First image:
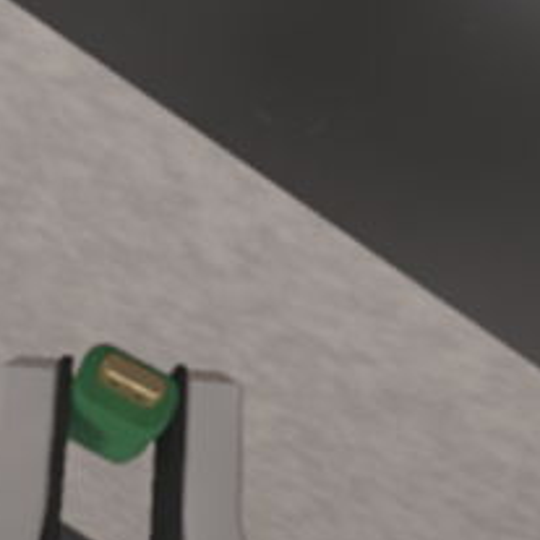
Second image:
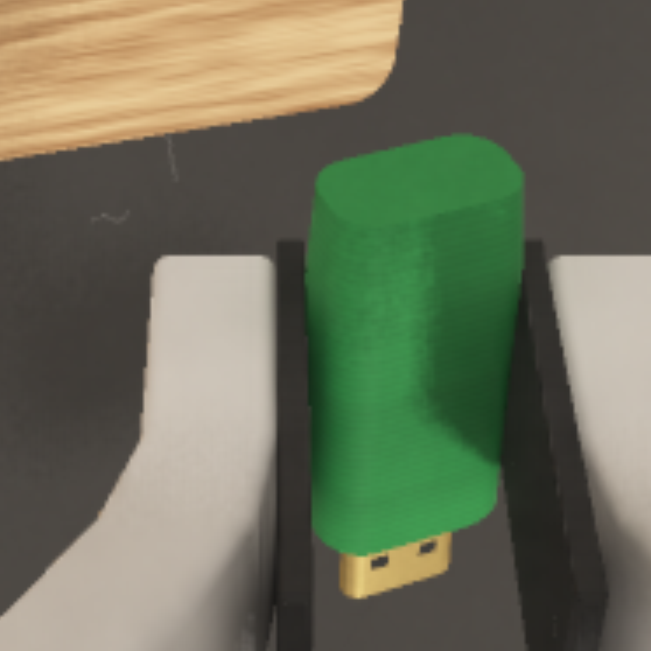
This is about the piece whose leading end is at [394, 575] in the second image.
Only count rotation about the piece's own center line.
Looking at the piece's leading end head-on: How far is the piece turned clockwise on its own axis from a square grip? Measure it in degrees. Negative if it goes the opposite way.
22.2
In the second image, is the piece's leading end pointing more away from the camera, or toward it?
Away
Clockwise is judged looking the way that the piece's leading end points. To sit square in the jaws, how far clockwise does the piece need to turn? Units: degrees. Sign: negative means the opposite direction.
22.2
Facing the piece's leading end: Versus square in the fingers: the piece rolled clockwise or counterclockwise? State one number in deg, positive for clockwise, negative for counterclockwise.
22.2
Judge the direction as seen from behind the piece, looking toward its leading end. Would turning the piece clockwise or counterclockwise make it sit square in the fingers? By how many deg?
22.2 degrees clockwise
